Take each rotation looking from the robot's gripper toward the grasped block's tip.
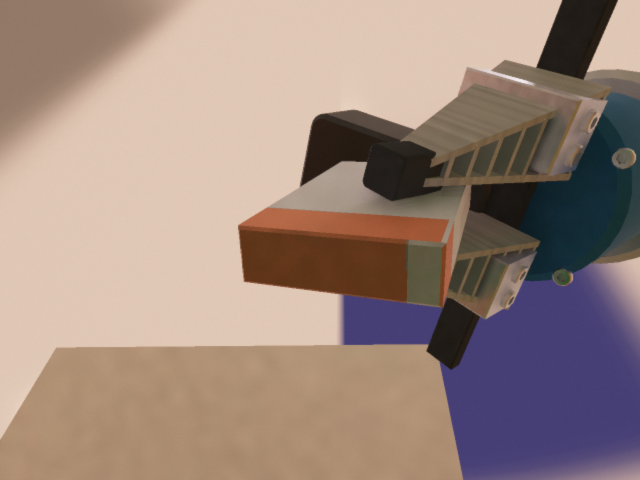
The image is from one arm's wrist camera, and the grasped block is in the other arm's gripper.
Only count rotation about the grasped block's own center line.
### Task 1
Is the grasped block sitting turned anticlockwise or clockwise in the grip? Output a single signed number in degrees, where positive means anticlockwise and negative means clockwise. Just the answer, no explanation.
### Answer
-15
